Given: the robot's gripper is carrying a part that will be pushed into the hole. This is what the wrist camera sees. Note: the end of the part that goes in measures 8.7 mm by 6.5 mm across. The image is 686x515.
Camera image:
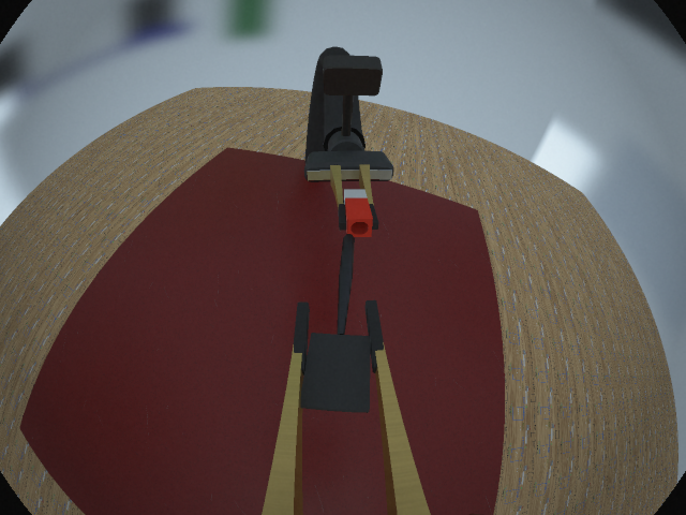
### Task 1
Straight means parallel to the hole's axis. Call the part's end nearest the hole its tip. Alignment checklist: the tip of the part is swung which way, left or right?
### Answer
right
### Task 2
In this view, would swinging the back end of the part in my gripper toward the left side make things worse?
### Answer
Yes
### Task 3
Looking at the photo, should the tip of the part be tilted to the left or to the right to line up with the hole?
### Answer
To the left.
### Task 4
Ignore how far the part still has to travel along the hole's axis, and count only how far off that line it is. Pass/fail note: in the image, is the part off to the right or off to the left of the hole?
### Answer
Off to the left
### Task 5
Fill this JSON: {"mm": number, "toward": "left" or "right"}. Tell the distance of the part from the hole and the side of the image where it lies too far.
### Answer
{"mm": 8.9, "toward": "left"}
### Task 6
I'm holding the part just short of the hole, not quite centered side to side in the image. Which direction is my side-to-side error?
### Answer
Leftward.
